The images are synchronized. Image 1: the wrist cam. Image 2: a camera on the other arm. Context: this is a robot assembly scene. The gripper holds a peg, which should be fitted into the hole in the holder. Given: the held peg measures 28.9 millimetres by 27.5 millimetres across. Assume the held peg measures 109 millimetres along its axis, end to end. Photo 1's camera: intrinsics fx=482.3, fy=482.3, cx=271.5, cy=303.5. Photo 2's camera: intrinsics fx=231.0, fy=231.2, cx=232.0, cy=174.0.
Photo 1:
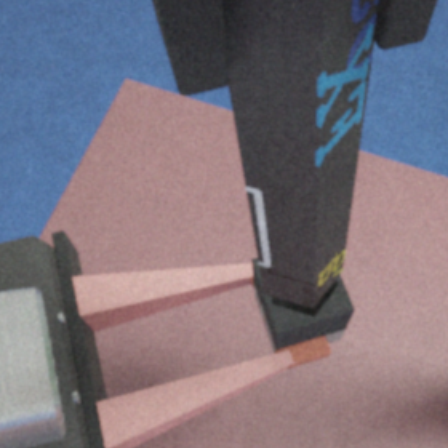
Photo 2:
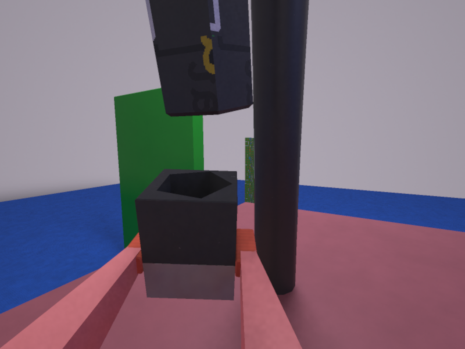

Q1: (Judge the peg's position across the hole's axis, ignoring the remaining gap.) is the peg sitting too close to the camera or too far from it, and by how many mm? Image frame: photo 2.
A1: too close to the camera, 6.0 mm

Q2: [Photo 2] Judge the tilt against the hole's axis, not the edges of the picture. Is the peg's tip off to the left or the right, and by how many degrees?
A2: The right, 6°

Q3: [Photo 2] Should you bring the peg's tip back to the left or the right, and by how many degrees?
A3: The left, 6°

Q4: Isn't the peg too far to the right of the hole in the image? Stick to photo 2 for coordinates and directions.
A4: Yes
